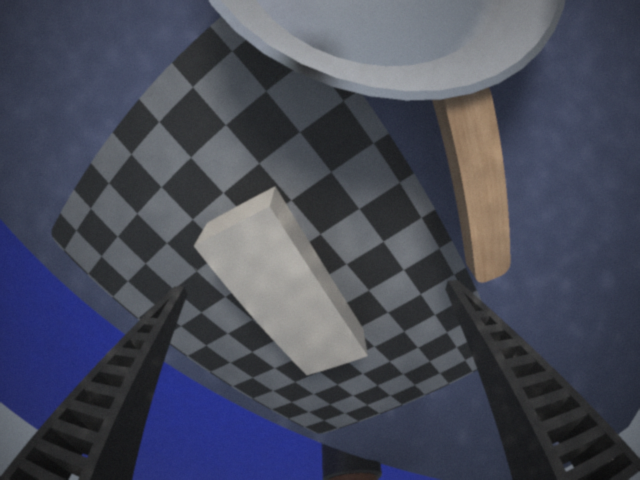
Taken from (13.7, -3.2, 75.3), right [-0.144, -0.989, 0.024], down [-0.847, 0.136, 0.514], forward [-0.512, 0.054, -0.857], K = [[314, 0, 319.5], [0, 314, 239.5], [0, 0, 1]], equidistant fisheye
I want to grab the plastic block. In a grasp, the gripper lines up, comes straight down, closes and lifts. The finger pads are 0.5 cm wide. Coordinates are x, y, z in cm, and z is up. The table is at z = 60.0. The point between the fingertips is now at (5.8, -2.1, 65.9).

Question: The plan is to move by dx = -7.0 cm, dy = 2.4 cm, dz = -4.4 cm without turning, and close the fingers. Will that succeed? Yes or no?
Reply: Yes
